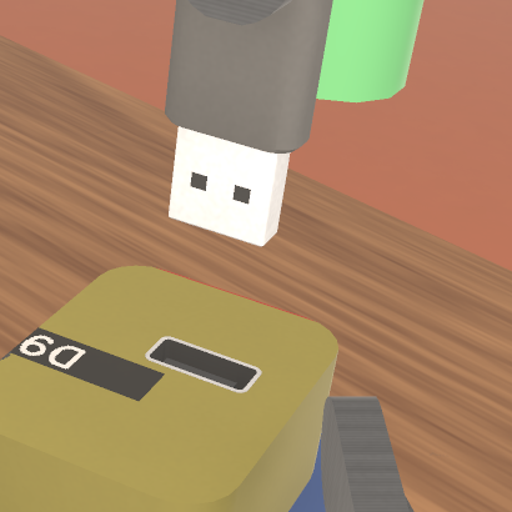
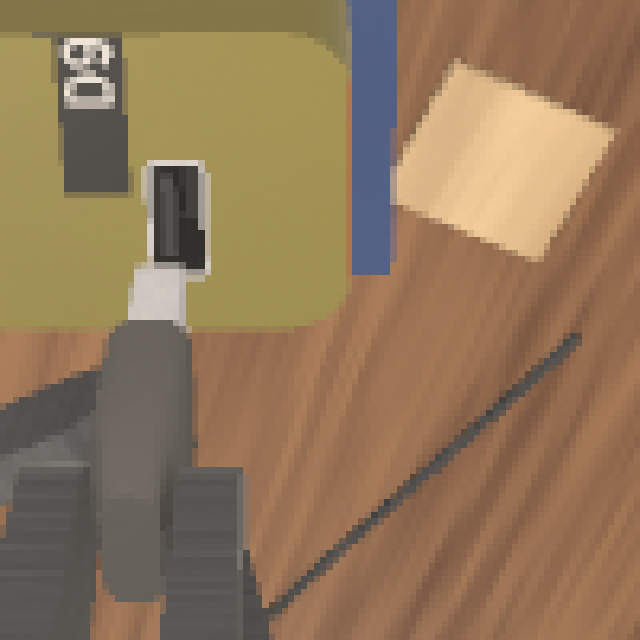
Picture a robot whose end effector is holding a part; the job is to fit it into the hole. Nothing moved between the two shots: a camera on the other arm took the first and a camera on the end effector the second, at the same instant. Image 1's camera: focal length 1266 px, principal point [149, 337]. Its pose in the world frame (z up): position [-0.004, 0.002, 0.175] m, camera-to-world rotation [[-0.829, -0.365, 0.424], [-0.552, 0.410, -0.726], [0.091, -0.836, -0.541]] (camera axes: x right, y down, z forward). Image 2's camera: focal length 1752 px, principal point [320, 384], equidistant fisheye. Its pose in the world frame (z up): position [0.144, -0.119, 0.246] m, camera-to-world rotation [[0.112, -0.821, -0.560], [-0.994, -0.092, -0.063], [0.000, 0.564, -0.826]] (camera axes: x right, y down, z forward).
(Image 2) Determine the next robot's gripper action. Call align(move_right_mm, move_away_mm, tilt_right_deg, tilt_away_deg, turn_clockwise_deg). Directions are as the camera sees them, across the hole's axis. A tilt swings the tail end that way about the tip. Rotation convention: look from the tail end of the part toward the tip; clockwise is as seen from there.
align(0.0, 0.0, 0, 0, 0)
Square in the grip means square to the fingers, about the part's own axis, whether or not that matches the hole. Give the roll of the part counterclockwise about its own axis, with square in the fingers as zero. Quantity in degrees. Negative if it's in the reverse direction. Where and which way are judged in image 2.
0
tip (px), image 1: [222, 225]
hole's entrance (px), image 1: [203, 364]
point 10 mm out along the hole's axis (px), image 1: [212, 294]
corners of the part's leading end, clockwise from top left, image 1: [167, 218], [184, 203], [277, 233], [262, 248]
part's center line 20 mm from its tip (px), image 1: [245, 59]
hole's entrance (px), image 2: [177, 220]
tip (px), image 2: [163, 320]
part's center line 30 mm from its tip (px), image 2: [135, 520]
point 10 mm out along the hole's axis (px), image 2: [170, 269]
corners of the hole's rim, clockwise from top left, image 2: [149, 165], [200, 165], [204, 273], [155, 273]
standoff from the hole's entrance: 0.0193 m
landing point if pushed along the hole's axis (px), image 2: [177, 220]
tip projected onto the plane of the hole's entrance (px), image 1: [203, 364]
